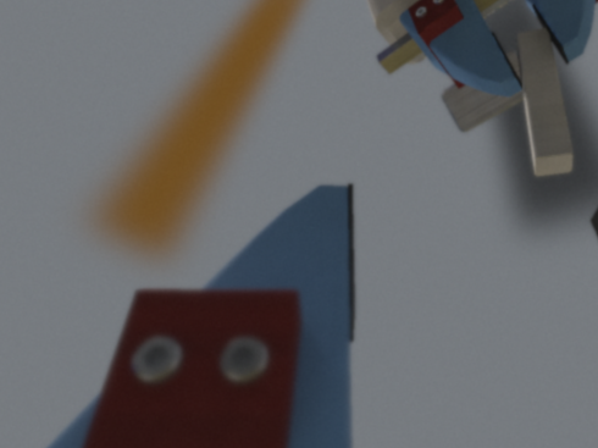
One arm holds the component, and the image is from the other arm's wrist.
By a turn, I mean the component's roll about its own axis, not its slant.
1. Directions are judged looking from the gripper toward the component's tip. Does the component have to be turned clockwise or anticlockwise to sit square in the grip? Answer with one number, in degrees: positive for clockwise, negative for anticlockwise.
17

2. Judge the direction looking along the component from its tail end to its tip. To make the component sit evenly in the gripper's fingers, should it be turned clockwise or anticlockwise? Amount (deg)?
clockwise, 17°

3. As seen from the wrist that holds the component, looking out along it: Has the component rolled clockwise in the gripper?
no
